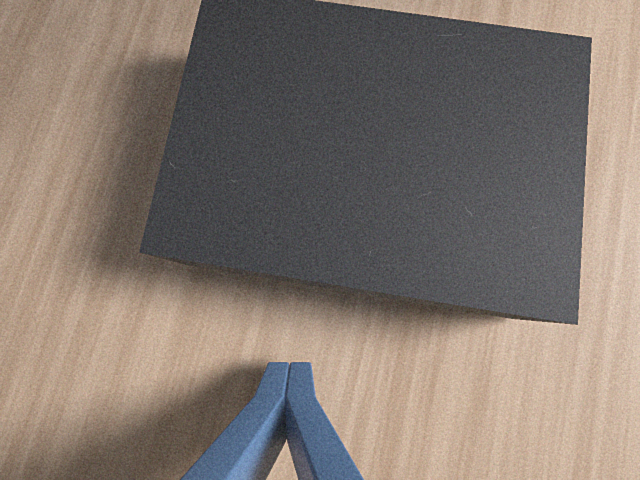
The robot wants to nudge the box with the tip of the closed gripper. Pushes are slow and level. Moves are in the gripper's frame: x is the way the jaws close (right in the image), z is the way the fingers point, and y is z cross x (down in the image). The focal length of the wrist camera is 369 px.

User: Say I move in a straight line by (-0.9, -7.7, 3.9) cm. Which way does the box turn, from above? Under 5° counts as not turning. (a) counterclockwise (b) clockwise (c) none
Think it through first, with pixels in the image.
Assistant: The push goes from (290, 384) to (270, 156).
In the image, it goes mostly up.
The center of mass is at (368, 162). Projected to the push's height, it's at (365, 172).
The push's line passes left of the center of mass.
Pushing up, left of the center of mass, turns it clockwise.
Answer: b

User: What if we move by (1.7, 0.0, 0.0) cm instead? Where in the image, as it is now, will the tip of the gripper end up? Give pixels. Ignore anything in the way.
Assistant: (338, 383)
